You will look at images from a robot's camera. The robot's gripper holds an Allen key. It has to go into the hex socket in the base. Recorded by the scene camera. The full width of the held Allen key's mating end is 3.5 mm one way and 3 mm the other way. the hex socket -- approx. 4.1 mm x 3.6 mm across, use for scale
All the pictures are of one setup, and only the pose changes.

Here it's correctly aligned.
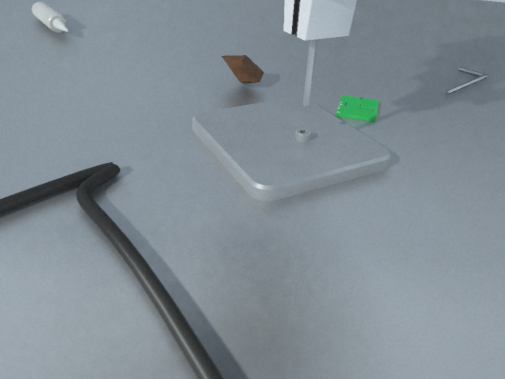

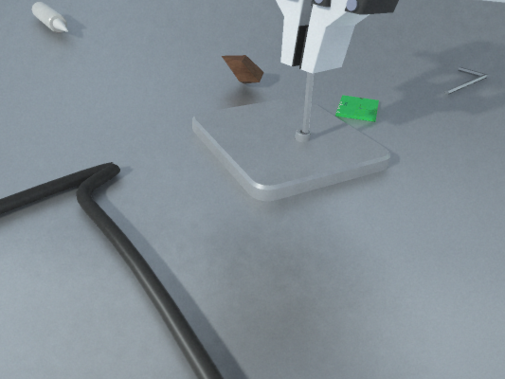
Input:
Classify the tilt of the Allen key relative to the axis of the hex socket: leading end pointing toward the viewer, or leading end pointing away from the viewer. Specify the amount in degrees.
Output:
Away, 1°

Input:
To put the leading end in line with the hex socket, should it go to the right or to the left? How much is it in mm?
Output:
Left, 1 mm

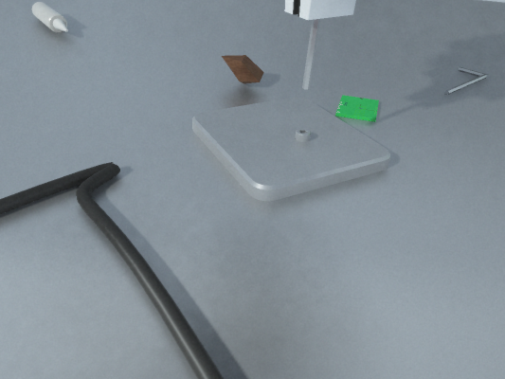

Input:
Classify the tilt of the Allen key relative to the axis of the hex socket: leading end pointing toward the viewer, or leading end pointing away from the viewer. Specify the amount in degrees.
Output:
Toward, 2°

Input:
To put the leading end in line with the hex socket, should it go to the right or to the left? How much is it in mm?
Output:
Right, 1 mm

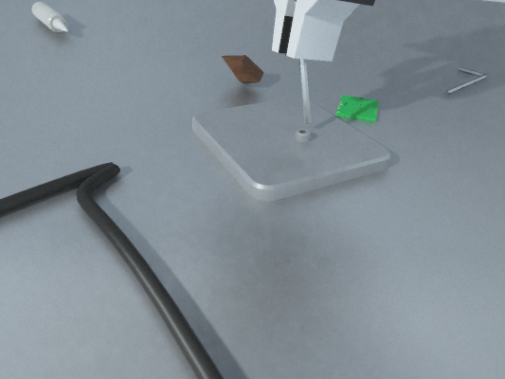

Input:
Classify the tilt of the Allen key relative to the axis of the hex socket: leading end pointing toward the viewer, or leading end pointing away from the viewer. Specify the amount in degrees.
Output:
Toward, 11°

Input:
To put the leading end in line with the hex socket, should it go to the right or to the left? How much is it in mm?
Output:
Left, 2 mm

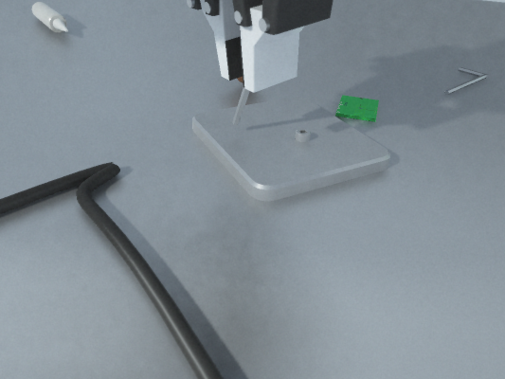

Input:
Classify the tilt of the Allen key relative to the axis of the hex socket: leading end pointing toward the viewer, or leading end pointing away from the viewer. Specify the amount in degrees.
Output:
Away, 23°

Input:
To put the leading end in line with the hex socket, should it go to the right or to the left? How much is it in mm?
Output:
Right, 35 mm

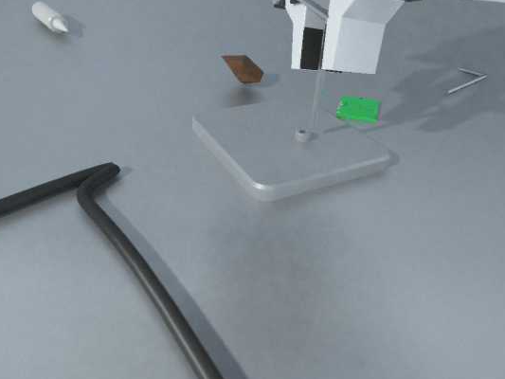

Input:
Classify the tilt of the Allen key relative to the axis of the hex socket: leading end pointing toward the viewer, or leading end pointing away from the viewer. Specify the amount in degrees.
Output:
Away, 20°

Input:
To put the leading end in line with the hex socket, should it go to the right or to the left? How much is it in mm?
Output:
Left, 5 mm
